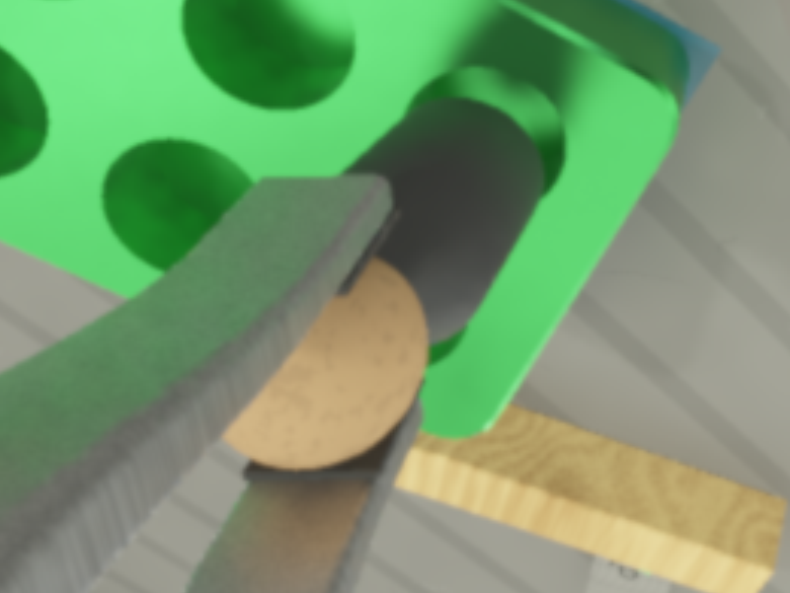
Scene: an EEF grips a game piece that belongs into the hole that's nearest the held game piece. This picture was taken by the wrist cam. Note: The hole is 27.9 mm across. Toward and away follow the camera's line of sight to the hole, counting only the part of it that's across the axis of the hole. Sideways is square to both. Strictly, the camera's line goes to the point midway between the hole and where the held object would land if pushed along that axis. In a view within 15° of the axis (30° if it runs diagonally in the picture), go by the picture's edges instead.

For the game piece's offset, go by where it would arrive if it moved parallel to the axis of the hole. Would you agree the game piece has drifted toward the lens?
No
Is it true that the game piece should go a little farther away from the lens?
No
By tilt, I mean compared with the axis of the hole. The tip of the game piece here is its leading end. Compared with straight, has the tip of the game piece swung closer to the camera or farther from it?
farther
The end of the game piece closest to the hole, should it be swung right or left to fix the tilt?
It should be swung left.
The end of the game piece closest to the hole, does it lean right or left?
It leans right.
